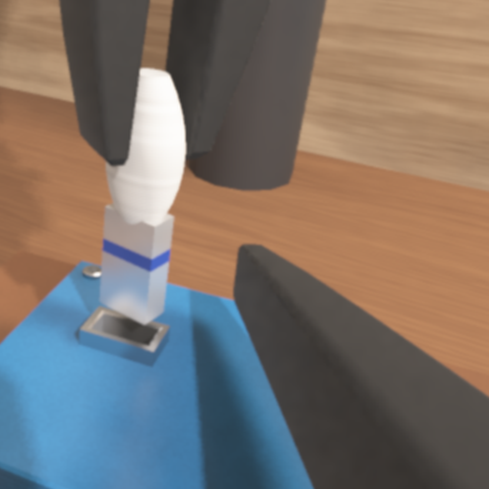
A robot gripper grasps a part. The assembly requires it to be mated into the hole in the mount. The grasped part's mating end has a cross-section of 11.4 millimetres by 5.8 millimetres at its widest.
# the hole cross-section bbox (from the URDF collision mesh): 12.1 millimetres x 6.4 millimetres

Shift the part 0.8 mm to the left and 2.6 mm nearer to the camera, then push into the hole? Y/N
No. Twist the part 17° anticlockwise, as seen from its rear end. Then make that move, and push it straight in.
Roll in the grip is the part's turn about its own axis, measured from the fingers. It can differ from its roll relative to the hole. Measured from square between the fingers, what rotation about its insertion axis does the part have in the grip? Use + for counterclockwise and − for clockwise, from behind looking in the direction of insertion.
27°
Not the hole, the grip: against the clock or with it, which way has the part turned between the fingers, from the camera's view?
against
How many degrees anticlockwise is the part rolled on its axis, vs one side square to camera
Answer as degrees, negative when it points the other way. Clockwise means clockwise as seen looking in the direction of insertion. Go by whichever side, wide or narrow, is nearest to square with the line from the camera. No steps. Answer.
-36
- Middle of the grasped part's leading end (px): (130, 308)
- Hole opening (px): (125, 327)
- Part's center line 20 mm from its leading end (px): (138, 217)
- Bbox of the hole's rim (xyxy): [90, 311, 159, 344]
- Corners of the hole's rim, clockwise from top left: (103, 311), (159, 327), (148, 344), (90, 327)
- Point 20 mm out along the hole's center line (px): (132, 237)
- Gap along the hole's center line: 3.0 mm
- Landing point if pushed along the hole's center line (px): (129, 320)
